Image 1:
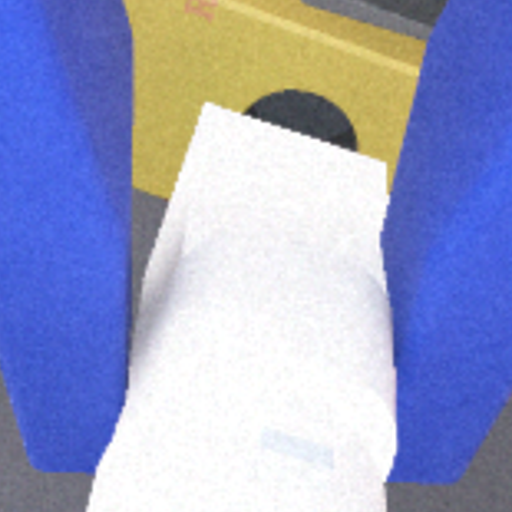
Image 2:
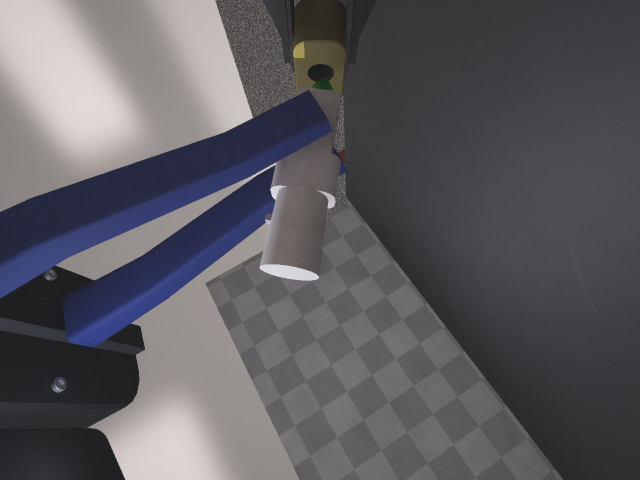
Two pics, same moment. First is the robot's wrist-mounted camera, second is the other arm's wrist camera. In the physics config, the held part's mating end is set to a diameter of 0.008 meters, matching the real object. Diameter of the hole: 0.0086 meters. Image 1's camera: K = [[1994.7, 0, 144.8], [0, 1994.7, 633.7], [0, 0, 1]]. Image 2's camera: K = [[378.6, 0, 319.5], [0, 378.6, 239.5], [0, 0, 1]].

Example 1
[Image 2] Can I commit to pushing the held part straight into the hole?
Not yet. Tilt the held part's back end 9° right and 3° to the far side, pivoting on its tip. Shift the held part 1.0 mm left and 1.4 mm to the near side. Then push it straight in.

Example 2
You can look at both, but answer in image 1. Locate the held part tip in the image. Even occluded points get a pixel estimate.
(267, 168)

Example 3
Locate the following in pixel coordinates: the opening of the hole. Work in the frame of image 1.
(295, 146)

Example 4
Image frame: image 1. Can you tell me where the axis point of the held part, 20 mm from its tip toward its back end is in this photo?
(255, 308)

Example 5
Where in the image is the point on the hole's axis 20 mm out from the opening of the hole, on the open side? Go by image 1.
(256, 318)

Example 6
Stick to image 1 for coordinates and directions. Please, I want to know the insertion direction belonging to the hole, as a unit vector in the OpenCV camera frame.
[0.17, -0.70, 0.70]

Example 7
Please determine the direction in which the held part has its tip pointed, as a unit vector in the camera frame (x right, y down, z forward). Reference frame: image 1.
[0.08, -0.61, 0.79]

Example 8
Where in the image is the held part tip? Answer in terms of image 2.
(323, 81)

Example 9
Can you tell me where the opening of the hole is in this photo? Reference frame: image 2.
(320, 73)

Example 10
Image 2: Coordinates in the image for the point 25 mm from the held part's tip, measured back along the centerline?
(311, 148)

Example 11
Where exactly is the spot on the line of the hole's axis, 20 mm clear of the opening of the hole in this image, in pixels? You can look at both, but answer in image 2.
(320, 128)

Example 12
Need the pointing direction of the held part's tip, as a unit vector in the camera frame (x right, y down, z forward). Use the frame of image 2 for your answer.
[0.15, -0.94, 0.30]

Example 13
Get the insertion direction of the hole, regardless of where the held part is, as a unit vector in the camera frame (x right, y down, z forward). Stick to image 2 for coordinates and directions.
[0.00, -0.96, 0.26]

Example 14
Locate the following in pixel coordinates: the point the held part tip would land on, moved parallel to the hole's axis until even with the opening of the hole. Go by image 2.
(323, 76)

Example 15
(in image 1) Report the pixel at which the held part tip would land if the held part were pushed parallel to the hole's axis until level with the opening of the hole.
(271, 151)

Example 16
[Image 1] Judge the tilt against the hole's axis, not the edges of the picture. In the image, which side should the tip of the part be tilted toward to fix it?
Right

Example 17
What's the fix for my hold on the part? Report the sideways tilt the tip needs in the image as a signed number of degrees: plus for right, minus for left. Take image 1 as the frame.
4°
